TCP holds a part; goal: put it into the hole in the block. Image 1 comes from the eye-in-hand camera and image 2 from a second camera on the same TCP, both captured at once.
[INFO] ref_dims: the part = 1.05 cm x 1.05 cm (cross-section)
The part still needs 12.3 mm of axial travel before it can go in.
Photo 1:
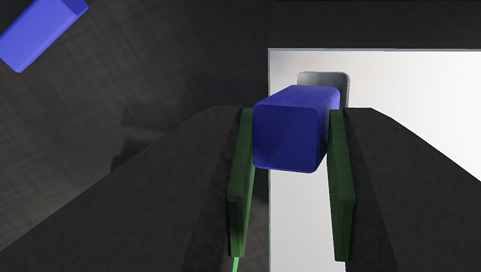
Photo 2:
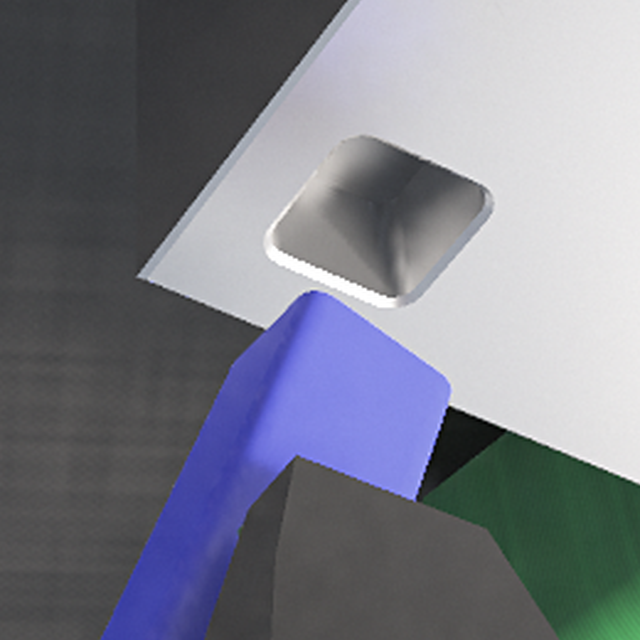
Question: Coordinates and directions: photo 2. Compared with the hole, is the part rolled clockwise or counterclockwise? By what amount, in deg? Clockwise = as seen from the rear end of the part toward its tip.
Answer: 0°
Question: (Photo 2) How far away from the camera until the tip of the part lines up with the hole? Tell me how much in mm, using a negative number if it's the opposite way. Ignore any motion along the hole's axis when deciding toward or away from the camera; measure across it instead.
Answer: -0.3
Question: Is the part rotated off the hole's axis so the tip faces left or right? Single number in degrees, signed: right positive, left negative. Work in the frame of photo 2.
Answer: +21
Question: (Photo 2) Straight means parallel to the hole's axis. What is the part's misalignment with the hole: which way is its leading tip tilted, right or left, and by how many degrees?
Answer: Right, 21 degrees
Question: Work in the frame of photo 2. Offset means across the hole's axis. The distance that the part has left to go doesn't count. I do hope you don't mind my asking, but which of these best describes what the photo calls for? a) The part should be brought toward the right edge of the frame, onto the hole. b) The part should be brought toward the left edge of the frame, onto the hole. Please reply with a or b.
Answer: a
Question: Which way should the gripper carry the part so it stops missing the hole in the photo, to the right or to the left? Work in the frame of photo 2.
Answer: It should carry it to the right.
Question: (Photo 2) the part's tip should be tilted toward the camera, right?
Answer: yes
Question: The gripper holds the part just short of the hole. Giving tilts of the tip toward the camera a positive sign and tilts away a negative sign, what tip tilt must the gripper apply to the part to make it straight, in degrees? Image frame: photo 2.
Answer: +3°
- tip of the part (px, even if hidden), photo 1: (311, 112)
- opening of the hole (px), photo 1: (321, 96)
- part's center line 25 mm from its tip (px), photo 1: (286, 136)
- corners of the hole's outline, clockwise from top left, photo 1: (297, 73), (348, 73), (345, 119), (296, 118)
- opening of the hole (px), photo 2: (378, 224)
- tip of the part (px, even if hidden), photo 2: (341, 375)
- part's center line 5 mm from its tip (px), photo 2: (316, 436)
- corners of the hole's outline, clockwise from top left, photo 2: (354, 132), (497, 198), (401, 309), (261, 249)
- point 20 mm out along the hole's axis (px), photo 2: (414, 465)
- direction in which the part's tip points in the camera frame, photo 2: [0.30, -0.53, 0.79]
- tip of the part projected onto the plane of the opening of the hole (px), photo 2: (325, 235)
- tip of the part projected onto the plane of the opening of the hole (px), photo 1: (310, 86)
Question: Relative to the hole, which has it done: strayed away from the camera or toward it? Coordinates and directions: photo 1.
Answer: toward
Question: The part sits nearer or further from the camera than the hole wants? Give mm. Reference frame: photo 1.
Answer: Nearer, 2.7 mm.
